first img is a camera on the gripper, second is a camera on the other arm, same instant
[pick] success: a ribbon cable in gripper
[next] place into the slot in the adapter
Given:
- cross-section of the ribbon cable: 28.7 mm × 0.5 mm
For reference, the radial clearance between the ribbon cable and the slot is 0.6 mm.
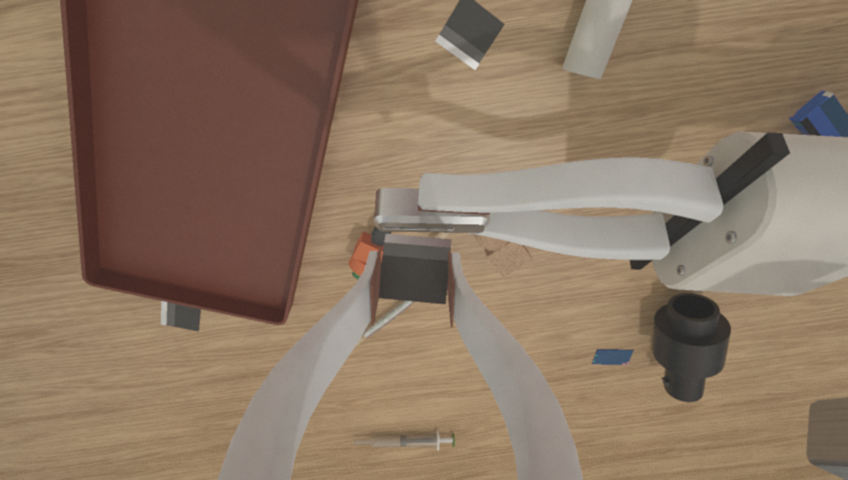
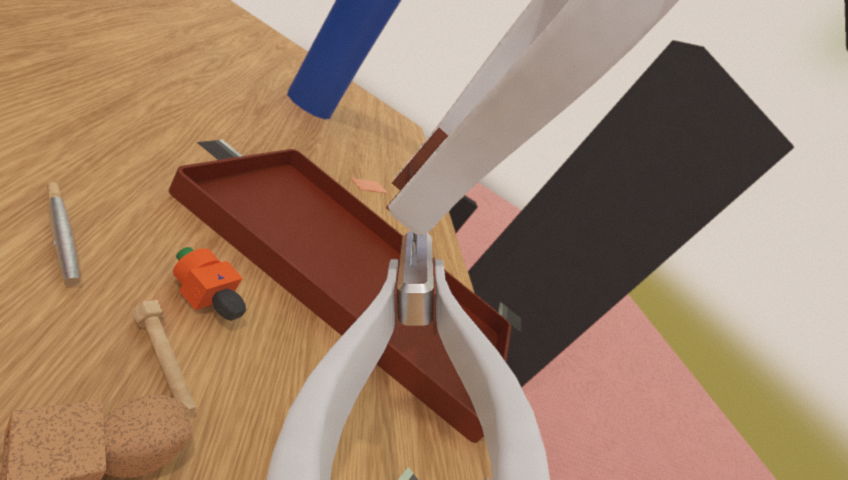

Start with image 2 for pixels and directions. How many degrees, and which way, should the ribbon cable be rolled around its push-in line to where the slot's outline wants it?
3° clockwise.
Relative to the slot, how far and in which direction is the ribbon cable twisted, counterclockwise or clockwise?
It's twisted 3° counterclockwise.
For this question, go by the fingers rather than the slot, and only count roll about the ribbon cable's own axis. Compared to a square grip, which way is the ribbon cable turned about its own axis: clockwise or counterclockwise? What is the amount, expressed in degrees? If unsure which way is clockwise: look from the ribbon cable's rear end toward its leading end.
counterclockwise, 3°
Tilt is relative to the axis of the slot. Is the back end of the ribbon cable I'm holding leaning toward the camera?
No.
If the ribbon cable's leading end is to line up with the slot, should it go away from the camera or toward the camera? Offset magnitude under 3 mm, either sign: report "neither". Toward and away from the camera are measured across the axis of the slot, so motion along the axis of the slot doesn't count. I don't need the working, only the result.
neither
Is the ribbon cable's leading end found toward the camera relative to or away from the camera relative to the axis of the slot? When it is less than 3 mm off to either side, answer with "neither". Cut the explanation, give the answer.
neither
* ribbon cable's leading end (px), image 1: [418, 236]
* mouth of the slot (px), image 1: [418, 228]
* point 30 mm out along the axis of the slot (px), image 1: [417, 294]
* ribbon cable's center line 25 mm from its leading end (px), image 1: [411, 292]
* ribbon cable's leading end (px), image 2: [413, 239]
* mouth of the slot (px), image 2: [414, 247]
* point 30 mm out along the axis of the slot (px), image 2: [413, 176]
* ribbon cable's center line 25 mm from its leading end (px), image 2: [411, 178]
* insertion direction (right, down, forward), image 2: [0.00, 0.90, 0.43]
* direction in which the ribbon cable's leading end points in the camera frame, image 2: [0.03, 0.94, 0.34]
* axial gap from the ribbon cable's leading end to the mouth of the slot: 4 mm
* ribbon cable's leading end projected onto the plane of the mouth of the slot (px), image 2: [413, 247]
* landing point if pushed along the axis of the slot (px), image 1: [418, 228]
